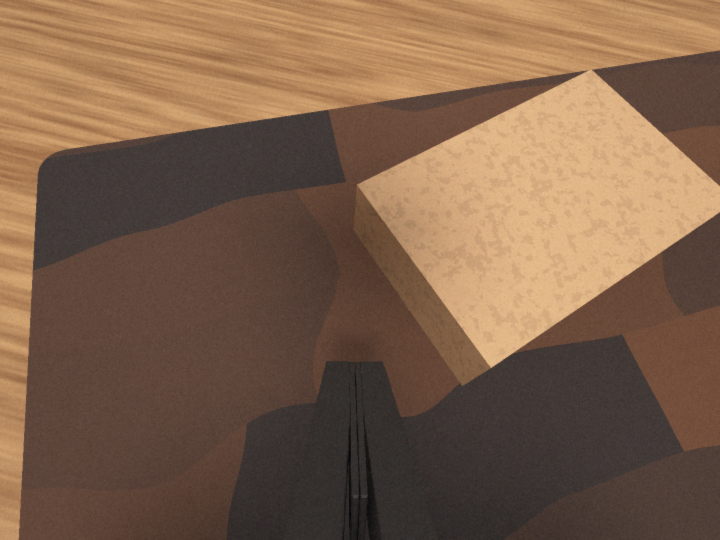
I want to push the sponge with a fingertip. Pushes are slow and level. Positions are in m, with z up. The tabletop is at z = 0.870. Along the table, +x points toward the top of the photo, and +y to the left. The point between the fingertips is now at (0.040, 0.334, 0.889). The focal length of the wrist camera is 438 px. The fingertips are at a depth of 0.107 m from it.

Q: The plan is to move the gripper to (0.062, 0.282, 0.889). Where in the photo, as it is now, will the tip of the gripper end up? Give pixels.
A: (545, 303)

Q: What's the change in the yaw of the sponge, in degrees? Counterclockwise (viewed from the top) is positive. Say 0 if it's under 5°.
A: 20

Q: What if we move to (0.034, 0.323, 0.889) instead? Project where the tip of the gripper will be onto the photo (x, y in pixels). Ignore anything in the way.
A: (400, 408)
